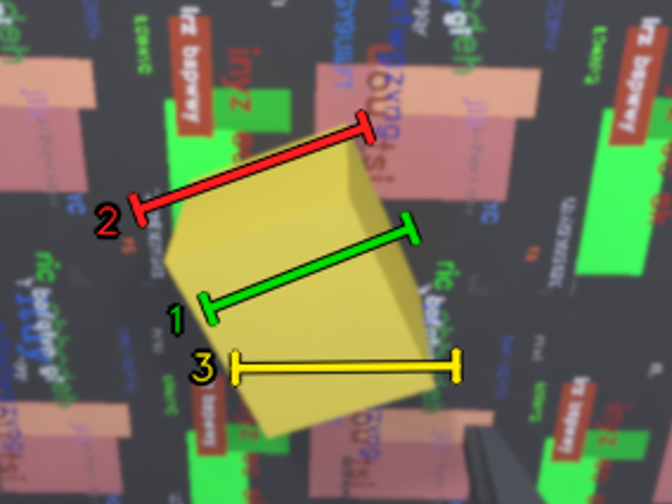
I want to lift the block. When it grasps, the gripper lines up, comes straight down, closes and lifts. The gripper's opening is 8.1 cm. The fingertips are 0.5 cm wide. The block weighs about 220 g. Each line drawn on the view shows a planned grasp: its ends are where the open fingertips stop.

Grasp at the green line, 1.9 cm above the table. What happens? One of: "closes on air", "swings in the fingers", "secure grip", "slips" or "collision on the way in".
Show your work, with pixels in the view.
Open fingertips: (208, 308) and (410, 228)
Way in: clear.
The fingers overlap it by 3.3 cm from their tips.
Width at the pads: 6.0 cm
Once gripped, the pads press on it head-on.
Weight: about 220 g
Center of mass: (307, 279), 0.1 cm horizontally from the middle of where it's gripped
The pads can hold that.
Answer: secure grip
